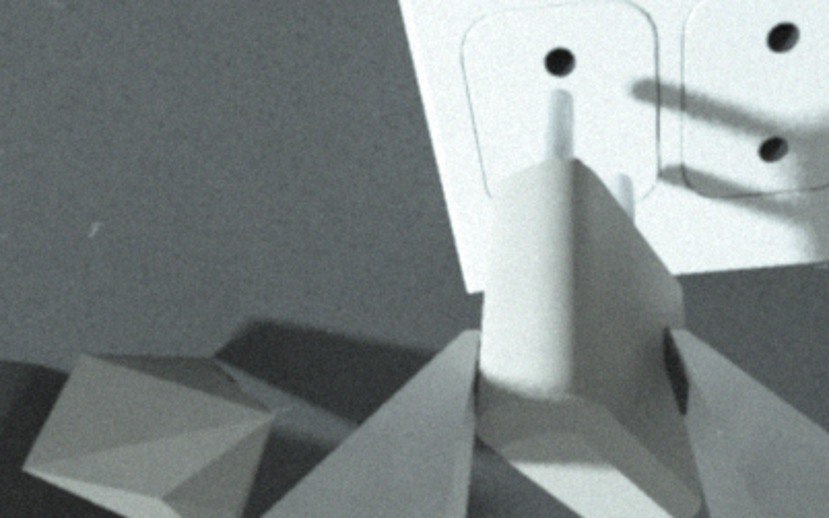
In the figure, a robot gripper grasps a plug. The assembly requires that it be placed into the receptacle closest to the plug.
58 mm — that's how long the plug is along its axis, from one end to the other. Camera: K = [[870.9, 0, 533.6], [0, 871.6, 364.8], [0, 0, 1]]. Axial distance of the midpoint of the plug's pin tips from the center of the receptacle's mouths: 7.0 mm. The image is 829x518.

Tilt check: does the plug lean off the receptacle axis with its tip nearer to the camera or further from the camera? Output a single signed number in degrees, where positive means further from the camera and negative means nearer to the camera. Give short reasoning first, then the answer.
If it were straight, the plug would be seen about 32° from end-on
It's seen about 42° from end-on
Its back end leans 42 - 32 = 10° further from the camera, so its tip points nearer to the camera
Answer: -10

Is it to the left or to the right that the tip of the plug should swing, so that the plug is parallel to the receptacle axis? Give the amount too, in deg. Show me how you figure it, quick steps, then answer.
Tip at (590, 141)
50 mm back along its center line: (595, 430)
If it were straight, that would be at (608, 387)
The difference has a component of 14.0 px to the left
At about 8.65 px/mm, that's 14.0 / 8.65 = 1.6 mm
Its back end leans asin(1.6 / 50) = 2° that way, so its tip points to the right
Answer: Left, 2°

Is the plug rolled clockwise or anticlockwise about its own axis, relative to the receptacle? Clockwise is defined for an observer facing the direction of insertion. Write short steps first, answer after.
Across its tip, its midline runs from (578, 147) to (602, 136)
Matched to the receptacle, that would run from (576, 142) to (604, 140)
So it's rolled about 25° anticlockwise
Answer: Anticlockwise

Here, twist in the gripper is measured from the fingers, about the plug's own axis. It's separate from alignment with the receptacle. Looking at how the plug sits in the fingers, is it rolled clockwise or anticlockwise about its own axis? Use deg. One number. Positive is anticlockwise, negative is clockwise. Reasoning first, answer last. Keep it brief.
Across its tip, its midline runs from (578, 147) to (602, 136)
Square in the fingers, that would run from (576, 141) to (604, 142)
So it's rolled about 32° anticlockwise
Answer: 32

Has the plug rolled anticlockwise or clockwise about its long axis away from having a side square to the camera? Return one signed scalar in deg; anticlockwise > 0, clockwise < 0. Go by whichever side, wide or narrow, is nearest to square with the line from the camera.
28
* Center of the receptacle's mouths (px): (565, 118)
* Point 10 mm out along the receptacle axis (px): (567, 154)
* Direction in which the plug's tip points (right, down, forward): [0.02, -0.83, 0.55]
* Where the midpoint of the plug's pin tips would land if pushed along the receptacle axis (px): (588, 117)
